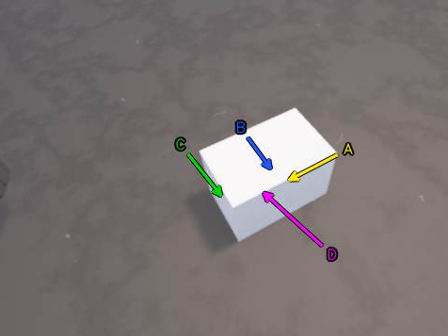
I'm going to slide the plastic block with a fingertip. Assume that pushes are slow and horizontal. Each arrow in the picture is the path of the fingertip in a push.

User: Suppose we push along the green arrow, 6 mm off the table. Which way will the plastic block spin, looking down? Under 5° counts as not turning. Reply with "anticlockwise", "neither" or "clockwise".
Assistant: anticlockwise
